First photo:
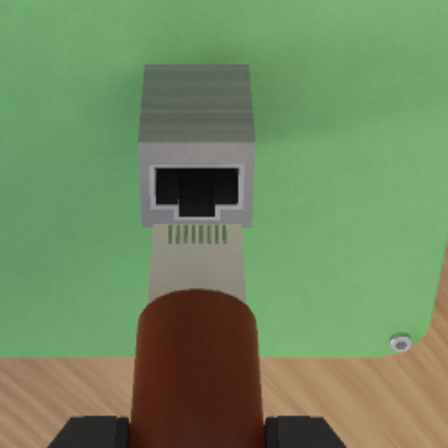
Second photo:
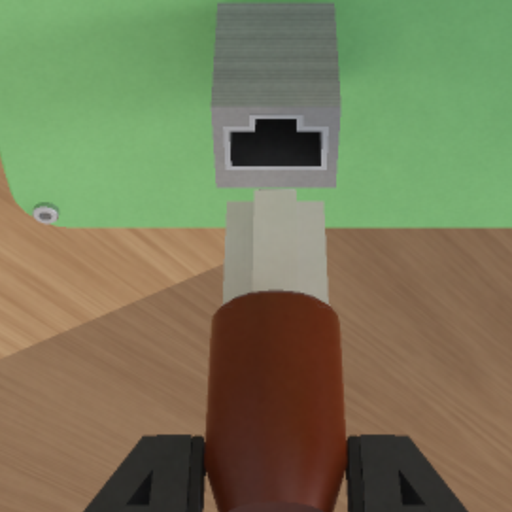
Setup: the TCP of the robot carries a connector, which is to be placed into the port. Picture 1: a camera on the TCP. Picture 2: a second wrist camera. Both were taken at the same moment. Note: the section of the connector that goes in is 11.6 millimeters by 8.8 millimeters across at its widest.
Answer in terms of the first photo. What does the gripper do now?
It's lined up and straight, so push it straight in.
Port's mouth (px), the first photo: (196, 186)
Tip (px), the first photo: (197, 241)
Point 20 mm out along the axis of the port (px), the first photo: (196, 288)
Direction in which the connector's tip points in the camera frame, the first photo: [0.00, -0.57, 0.82]
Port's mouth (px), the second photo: (276, 148)
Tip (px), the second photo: (275, 217)
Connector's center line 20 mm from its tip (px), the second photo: (275, 363)
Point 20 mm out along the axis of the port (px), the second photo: (276, 276)
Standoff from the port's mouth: 11 mm
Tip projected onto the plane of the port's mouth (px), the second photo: (275, 148)
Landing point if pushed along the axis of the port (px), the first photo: (197, 186)

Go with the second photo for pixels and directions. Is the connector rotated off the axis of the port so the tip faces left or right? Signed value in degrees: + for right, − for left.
0
